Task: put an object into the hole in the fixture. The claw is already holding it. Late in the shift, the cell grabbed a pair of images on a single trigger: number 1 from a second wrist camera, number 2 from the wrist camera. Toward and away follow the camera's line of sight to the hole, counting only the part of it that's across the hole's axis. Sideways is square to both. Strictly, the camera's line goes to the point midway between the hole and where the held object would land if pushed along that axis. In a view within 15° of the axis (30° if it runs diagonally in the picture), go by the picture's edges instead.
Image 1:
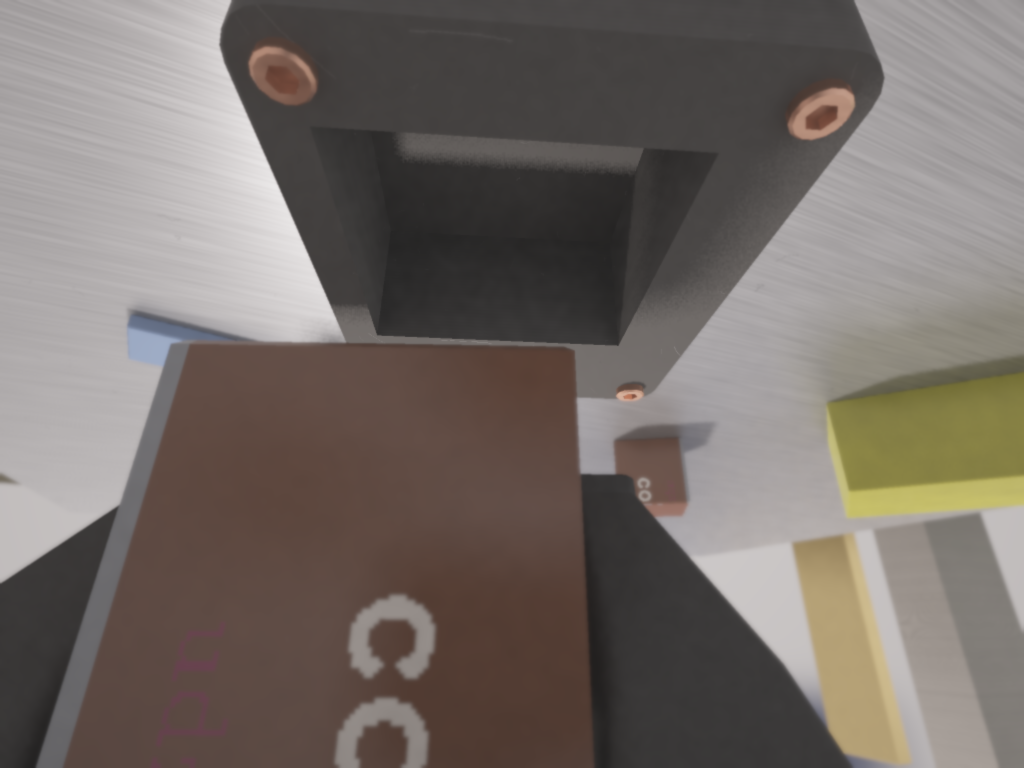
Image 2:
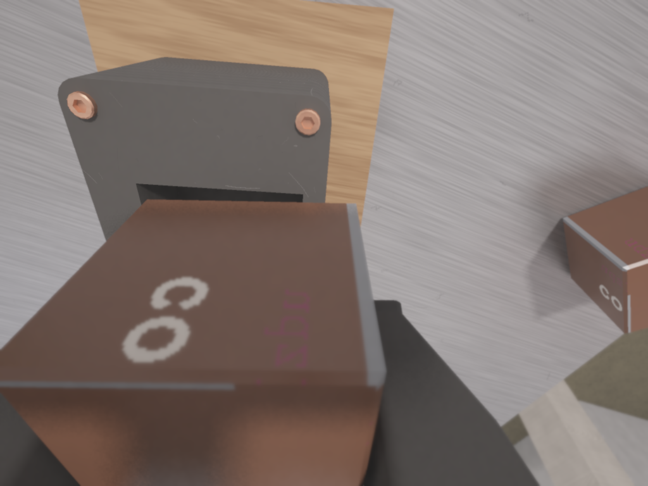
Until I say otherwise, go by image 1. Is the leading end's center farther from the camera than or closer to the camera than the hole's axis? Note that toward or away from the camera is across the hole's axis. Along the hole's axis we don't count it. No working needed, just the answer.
Farther

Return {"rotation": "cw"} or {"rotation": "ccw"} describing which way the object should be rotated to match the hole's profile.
{"rotation": "cw"}

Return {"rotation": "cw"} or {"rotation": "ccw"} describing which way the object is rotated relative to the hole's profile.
{"rotation": "ccw"}

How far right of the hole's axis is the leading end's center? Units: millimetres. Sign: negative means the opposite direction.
-12.6

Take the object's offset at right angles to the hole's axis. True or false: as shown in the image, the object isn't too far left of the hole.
False

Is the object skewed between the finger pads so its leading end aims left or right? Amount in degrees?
0°

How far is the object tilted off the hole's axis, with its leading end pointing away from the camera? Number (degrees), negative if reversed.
0

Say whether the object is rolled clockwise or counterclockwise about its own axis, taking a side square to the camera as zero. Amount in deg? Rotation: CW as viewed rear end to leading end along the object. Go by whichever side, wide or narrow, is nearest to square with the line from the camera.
Counterclockwise, 11°

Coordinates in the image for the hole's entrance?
(506, 266)

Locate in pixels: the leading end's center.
(406, 412)

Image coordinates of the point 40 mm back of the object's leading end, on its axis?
(372, 761)

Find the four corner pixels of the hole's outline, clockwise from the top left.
(309, 126), (719, 152), (618, 345), (377, 335)

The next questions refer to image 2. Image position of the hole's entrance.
(227, 256)

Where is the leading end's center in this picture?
(261, 279)

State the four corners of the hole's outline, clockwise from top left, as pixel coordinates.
(135, 183), (303, 194), (298, 312), (166, 305)

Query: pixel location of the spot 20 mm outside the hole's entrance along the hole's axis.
(208, 303)

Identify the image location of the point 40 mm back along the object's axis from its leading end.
(215, 469)

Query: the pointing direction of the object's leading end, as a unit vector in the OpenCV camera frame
[0.00, -0.55, 0.83]

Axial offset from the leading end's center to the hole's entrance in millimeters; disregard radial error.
19.4 mm

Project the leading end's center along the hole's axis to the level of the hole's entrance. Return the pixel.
(271, 235)

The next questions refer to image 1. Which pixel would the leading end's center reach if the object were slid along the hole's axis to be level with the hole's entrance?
(418, 295)
